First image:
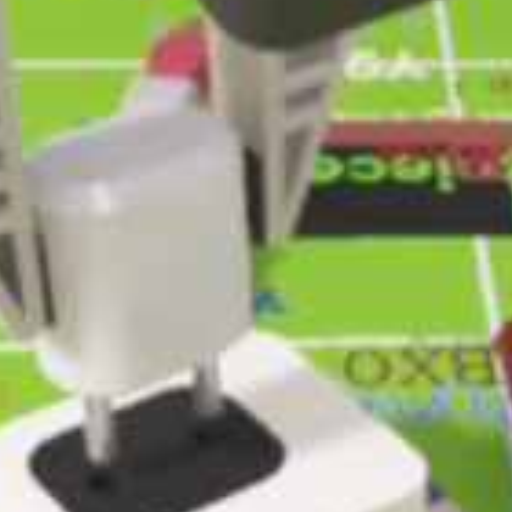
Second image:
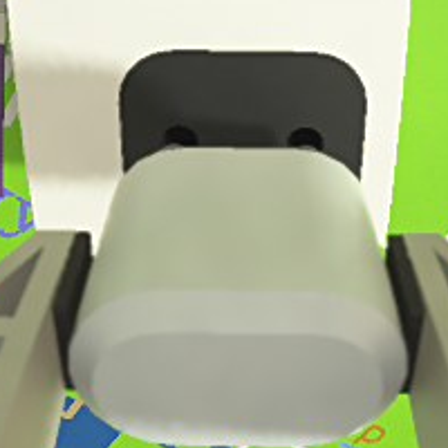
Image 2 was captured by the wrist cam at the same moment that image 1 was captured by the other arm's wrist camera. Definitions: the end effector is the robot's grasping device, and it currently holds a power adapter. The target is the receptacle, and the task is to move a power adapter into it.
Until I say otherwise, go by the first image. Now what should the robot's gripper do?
It's lined up and straight, so guide it straight in.
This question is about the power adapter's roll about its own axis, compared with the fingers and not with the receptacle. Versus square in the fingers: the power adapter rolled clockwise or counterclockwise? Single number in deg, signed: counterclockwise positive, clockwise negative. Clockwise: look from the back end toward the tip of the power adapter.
0
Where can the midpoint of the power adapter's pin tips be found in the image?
(157, 432)
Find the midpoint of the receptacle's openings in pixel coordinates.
(157, 457)
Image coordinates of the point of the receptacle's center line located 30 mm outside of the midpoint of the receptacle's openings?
(141, 296)
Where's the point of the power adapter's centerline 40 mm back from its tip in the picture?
(132, 206)
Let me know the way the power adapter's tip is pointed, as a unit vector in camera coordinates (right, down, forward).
[-0.03, 0.70, 0.71]
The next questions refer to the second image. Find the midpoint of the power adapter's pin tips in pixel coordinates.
(239, 156)
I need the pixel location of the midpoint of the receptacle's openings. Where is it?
(242, 143)
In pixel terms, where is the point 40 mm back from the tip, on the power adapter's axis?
(238, 329)
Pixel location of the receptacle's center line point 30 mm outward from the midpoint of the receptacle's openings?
(239, 251)
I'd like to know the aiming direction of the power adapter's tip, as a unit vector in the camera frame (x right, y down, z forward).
[0.03, -0.52, 0.85]
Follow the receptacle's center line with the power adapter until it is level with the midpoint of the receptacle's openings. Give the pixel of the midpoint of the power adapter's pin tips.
(240, 142)
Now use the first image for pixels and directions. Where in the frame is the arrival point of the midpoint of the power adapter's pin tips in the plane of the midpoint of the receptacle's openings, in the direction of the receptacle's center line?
(159, 457)
